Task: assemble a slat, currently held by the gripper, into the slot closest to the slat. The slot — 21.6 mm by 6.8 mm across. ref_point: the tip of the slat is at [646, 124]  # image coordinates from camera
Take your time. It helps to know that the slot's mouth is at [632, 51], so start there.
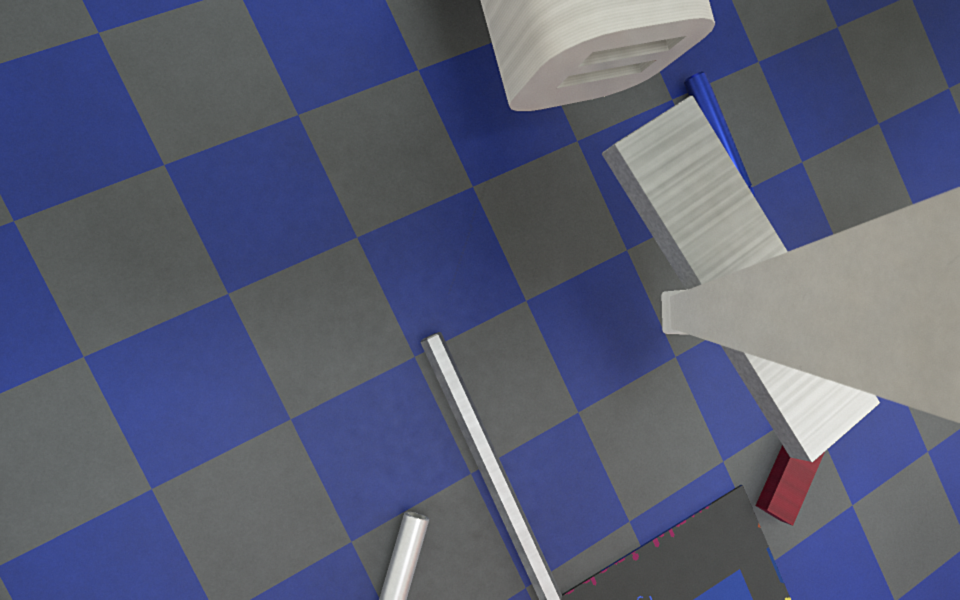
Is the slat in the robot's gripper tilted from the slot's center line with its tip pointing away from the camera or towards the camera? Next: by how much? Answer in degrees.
towards, 8°
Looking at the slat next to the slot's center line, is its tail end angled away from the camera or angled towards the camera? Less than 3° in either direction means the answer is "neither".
away
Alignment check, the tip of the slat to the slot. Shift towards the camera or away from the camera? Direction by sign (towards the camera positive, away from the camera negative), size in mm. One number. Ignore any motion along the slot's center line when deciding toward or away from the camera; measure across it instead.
+3.1
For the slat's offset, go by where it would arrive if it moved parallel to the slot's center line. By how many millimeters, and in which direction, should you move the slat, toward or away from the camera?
3.1 mm toward the camera
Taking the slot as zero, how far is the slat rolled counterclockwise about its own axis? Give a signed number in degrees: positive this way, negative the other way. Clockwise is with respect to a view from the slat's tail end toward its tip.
+1
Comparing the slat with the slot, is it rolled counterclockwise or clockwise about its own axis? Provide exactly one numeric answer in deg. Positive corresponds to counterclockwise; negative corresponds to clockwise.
+1
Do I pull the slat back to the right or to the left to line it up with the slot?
right
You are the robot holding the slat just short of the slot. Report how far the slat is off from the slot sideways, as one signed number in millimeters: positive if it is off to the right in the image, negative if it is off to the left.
-1.0 mm
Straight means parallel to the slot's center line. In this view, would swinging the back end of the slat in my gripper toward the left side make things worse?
No
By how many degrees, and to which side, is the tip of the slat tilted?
16° to the left
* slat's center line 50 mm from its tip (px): [771, 326]
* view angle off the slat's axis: 88°
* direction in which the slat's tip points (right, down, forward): [-0.54, -0.84, -0.05]
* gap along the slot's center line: 14.3 mm
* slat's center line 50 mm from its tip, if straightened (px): [709, 357]
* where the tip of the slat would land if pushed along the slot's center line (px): [628, 57]
